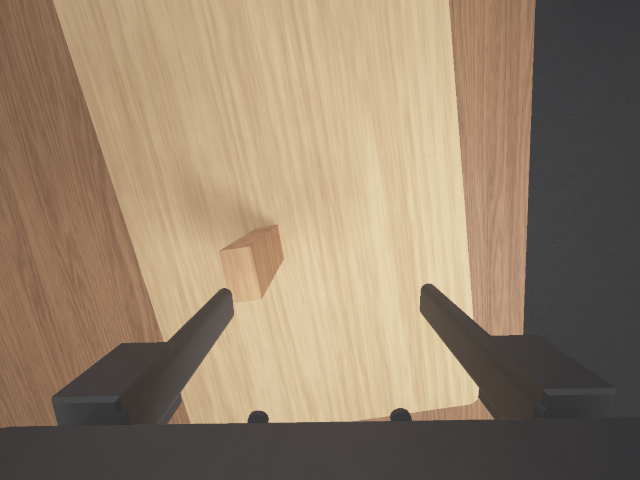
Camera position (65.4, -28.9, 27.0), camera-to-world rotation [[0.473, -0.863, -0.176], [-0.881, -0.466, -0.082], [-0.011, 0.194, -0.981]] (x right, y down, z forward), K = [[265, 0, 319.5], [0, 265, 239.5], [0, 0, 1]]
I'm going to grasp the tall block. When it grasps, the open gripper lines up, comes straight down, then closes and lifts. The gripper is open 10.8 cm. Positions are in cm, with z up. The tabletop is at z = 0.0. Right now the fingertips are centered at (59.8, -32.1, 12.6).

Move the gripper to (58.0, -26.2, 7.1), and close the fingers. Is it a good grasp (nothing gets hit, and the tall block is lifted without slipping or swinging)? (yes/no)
yes

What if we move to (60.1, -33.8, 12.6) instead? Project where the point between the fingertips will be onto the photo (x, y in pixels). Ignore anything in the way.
(353, 309)

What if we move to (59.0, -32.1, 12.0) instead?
(319, 307)

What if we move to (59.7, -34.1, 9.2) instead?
(349, 294)

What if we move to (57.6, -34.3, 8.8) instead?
(337, 317)
